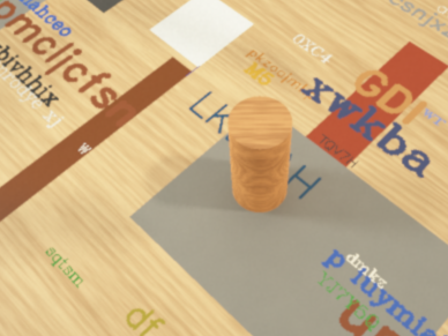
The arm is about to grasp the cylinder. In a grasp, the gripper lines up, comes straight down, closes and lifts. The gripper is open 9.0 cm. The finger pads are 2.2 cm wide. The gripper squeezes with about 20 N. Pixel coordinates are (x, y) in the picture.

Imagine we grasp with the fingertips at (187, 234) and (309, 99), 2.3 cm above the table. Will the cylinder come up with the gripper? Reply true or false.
true
